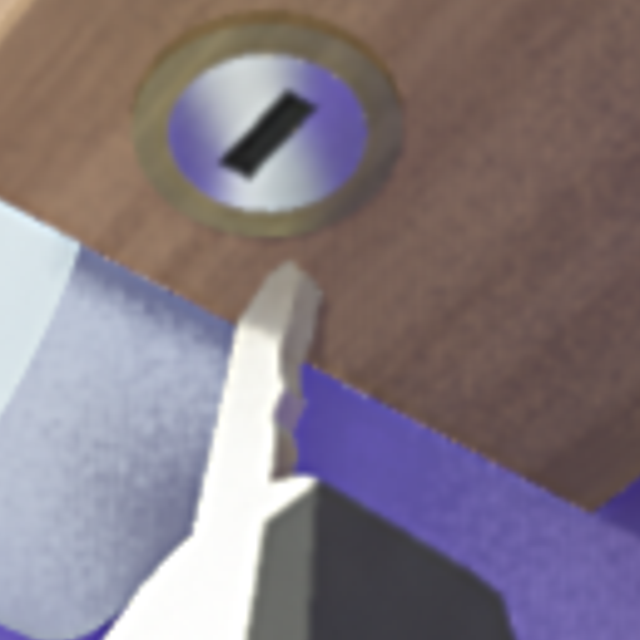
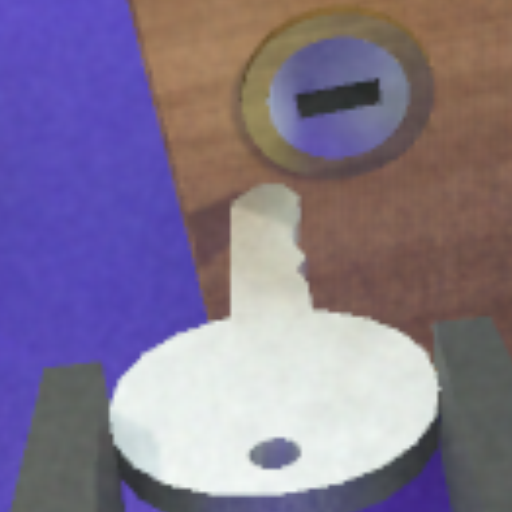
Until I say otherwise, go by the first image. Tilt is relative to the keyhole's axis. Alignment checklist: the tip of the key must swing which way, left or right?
left
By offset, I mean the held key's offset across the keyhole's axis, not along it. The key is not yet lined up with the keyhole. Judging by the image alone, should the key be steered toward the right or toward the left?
Toward the left
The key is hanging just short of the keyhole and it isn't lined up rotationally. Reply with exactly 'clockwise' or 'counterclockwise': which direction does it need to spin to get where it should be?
counterclockwise
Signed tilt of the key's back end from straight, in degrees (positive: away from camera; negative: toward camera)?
-2.6°
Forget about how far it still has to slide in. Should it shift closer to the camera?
Yes
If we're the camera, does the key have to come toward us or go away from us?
toward us
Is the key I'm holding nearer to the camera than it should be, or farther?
It's farther than it should be.
